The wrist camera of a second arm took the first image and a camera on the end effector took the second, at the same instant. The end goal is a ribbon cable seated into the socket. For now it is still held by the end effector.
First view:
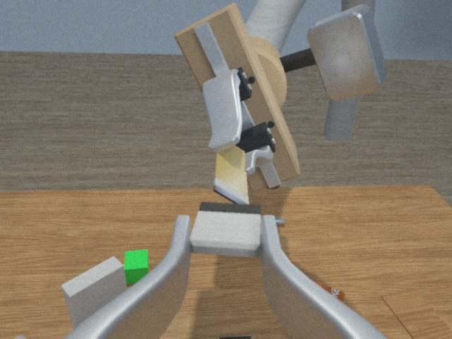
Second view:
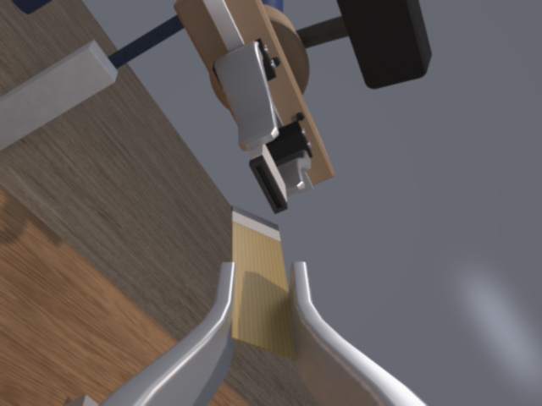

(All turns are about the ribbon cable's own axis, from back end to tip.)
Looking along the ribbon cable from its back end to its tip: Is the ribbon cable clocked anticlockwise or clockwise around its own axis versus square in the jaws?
Clockwise

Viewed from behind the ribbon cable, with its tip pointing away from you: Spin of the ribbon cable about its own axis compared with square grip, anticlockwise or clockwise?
Clockwise

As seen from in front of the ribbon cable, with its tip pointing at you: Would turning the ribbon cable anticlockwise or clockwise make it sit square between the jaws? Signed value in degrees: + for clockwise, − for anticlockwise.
30

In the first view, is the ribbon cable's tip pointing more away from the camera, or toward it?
Toward
